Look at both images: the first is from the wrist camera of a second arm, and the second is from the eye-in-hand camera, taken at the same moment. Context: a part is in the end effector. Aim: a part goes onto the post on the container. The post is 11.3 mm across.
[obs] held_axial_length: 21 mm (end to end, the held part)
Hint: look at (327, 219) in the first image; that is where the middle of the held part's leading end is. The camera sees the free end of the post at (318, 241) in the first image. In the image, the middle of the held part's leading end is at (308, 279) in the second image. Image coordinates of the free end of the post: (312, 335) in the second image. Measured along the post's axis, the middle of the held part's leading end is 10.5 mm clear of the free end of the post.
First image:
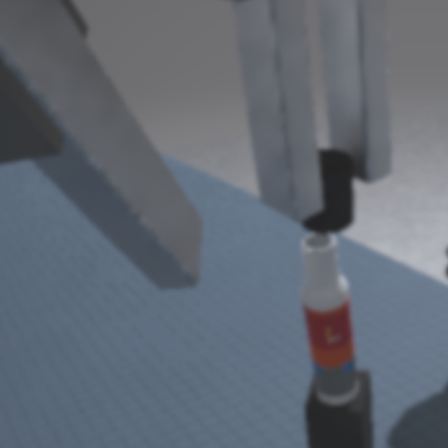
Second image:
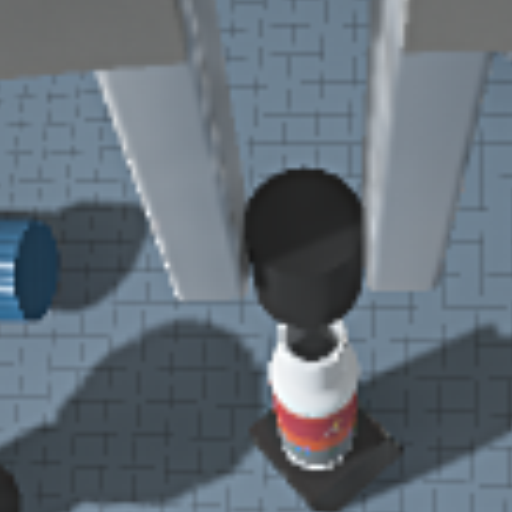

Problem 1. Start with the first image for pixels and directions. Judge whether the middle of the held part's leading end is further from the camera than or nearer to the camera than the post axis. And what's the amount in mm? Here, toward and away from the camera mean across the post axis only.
Nearer, 4.4 mm
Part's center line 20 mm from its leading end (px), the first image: (323, 163)
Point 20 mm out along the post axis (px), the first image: (312, 188)
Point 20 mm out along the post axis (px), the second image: (310, 291)
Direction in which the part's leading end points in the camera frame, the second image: [0.01, 0.28, 0.96]
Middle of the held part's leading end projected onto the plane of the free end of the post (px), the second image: (309, 302)
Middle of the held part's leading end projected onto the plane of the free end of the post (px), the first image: (330, 247)
